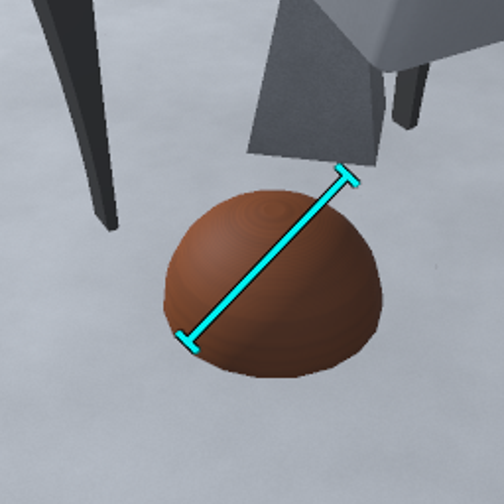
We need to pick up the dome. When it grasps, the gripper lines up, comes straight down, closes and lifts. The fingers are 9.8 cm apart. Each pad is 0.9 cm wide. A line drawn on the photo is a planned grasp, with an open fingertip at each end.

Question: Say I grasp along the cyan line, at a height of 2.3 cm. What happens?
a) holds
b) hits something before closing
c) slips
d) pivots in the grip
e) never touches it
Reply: c
